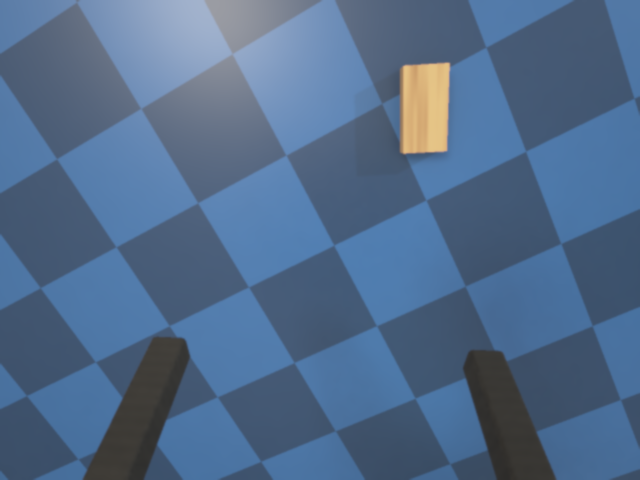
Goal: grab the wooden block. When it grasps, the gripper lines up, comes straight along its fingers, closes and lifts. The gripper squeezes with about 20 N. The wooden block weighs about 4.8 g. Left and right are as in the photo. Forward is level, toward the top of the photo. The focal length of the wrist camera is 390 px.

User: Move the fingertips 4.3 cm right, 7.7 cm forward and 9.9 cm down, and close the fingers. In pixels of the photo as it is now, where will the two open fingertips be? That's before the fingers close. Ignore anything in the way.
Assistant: (343, 84) and (505, 88)

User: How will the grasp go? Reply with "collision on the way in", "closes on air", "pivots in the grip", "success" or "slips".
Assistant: success

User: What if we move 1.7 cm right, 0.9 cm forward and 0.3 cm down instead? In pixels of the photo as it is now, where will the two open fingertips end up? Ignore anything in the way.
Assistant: (254, 312) and (532, 323)

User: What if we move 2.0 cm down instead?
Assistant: (211, 313) and (443, 322)

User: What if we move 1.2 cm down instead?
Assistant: (203, 325) and (451, 335)

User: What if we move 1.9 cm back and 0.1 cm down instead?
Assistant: (195, 406) and (457, 418)
